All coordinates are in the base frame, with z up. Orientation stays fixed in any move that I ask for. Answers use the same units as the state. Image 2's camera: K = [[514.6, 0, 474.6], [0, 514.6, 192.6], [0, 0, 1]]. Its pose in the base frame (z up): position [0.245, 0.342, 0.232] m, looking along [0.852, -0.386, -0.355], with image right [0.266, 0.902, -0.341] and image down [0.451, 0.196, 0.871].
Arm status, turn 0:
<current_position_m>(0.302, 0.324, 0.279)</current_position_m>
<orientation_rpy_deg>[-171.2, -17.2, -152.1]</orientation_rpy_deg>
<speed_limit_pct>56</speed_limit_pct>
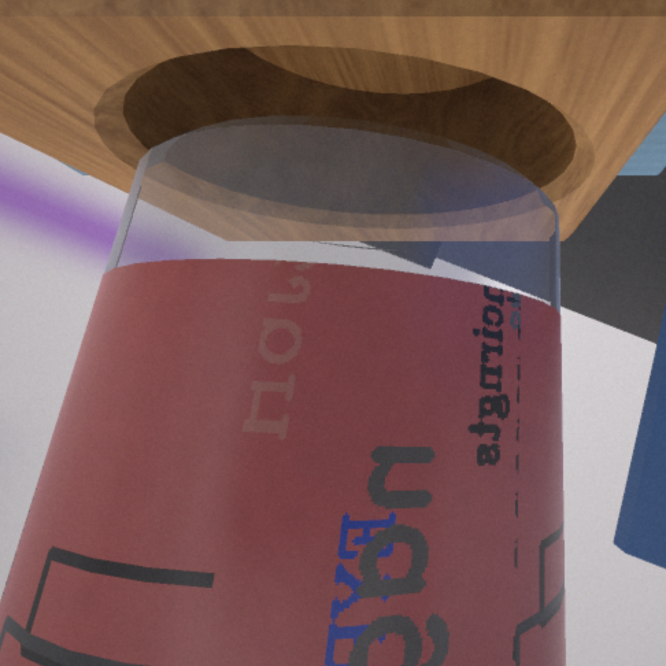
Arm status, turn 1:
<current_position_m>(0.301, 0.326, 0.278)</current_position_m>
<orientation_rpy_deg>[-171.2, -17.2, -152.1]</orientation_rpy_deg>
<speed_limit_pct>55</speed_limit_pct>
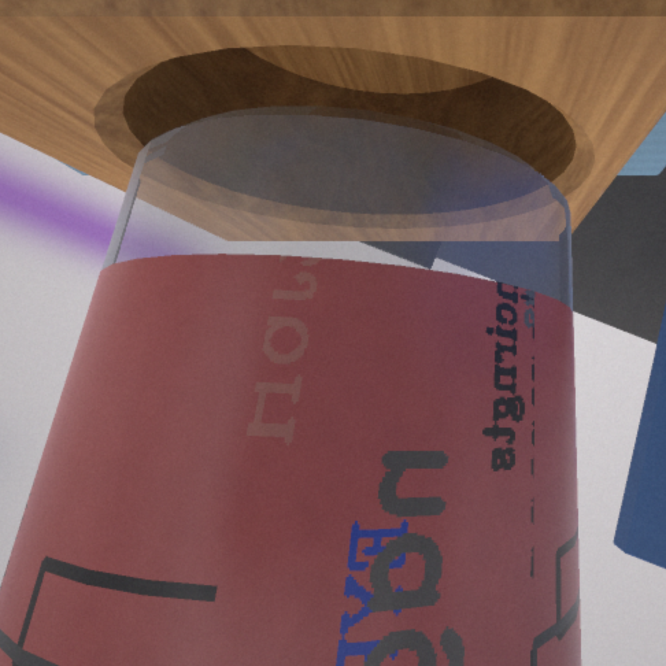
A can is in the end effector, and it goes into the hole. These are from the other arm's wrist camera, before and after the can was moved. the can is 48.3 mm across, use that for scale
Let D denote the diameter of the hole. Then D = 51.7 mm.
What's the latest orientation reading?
[-171.2, -17.2, -152.1]
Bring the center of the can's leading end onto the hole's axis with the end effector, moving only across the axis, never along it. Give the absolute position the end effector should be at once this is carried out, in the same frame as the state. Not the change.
(0.301, 0.325, 0.278)
